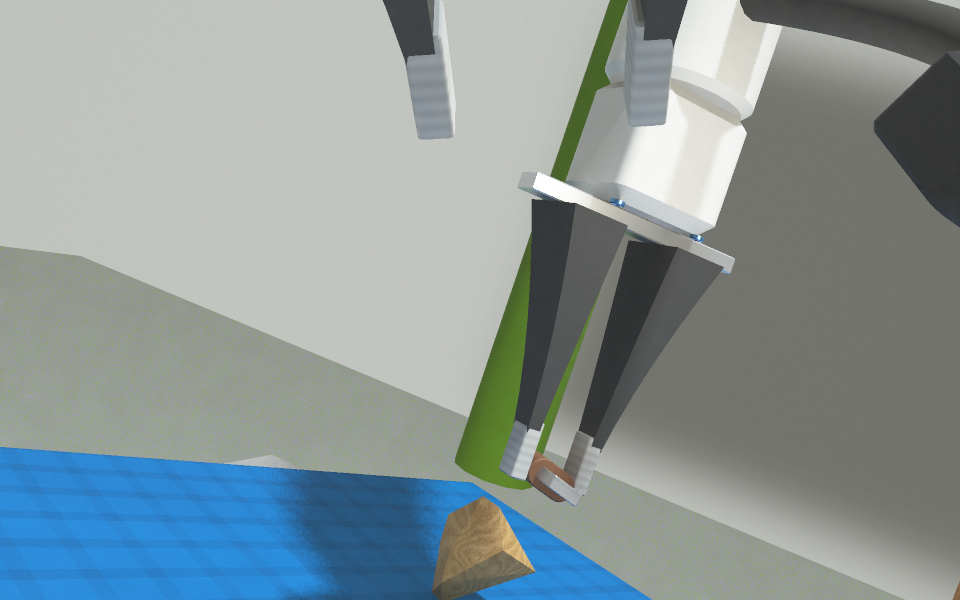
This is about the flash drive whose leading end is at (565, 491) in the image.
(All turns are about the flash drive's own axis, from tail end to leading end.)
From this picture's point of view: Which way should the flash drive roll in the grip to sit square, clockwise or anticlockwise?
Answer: anticlockwise
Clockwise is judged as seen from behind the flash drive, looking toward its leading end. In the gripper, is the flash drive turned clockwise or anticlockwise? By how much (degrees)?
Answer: 18 degrees anticlockwise
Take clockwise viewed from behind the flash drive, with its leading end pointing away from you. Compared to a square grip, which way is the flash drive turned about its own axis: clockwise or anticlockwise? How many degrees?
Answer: 18 degrees anticlockwise
